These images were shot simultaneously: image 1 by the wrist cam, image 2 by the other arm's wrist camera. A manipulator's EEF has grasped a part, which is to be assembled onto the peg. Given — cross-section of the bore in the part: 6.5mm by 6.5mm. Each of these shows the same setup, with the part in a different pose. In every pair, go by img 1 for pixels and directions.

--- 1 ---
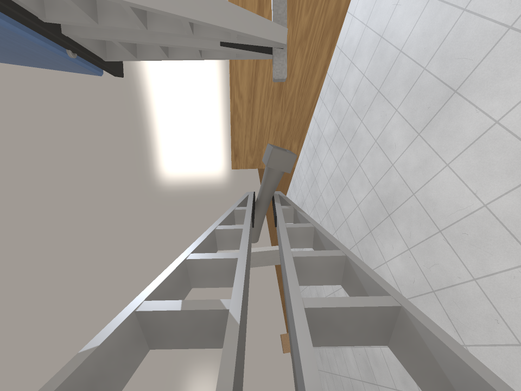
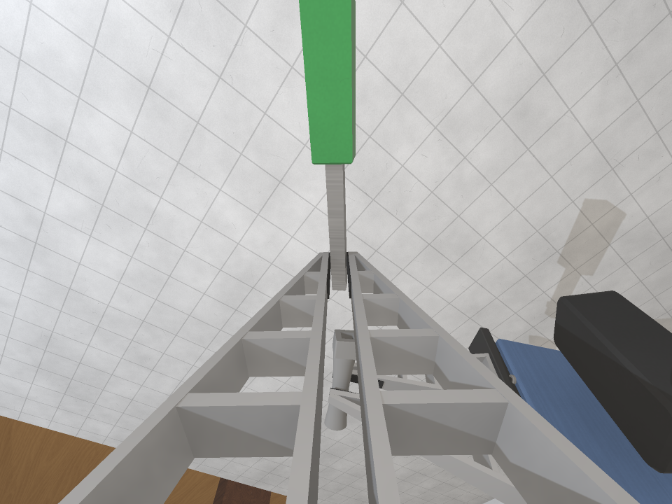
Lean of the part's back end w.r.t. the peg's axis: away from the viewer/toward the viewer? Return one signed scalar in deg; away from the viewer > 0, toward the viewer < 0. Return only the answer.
+5

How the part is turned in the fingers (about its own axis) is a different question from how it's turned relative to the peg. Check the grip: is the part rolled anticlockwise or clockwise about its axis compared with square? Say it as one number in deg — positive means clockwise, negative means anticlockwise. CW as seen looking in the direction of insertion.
+10

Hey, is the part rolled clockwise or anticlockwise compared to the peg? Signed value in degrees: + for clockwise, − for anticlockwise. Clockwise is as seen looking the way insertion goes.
+11

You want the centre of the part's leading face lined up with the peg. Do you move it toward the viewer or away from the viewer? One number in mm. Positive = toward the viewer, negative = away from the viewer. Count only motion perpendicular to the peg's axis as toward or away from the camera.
-2.7
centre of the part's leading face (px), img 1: (282, 149)
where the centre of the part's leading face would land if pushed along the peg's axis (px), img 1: (281, 78)

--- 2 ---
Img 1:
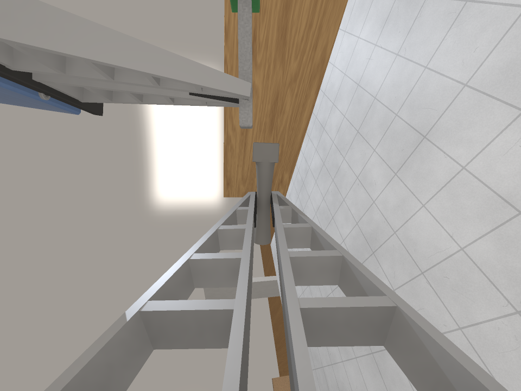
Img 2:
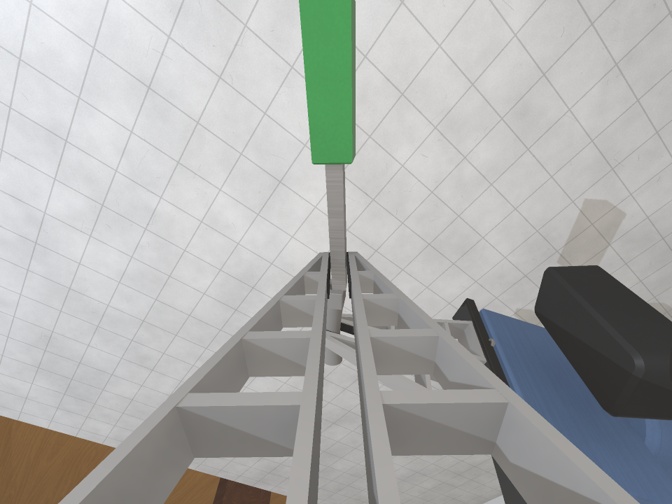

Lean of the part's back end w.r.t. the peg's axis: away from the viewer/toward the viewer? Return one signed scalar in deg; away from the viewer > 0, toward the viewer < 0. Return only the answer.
+2

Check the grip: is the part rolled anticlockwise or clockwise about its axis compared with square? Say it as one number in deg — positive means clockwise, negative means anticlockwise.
0

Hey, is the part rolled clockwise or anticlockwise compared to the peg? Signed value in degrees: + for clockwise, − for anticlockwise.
-1

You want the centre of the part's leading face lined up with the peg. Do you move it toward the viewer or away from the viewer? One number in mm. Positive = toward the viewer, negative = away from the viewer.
+5.2
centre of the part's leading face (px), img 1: (266, 143)
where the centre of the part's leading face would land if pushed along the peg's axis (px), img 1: (266, 129)
